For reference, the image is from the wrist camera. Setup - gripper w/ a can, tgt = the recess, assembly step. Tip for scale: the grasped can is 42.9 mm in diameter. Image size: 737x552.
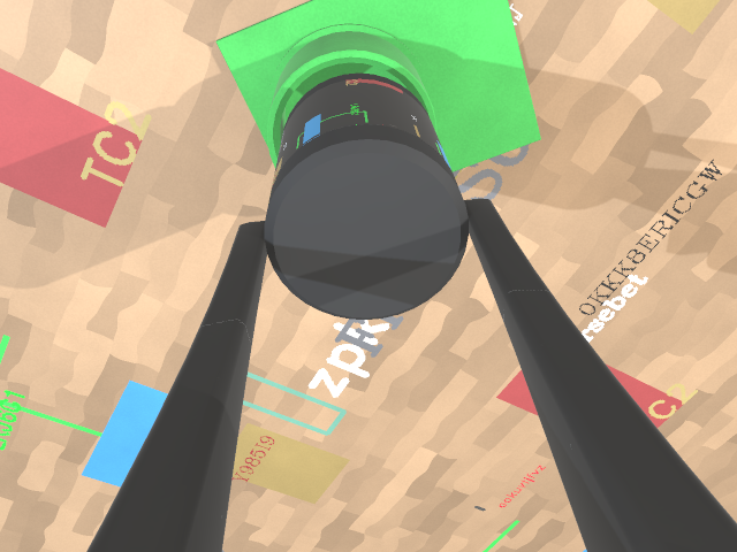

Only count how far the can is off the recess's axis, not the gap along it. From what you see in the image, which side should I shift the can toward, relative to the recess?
The left

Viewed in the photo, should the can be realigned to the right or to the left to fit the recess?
Left

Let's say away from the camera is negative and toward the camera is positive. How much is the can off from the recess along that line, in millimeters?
+2.6 mm

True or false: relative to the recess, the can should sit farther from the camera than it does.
True

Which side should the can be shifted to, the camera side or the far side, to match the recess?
The far side, 2.6 mm.
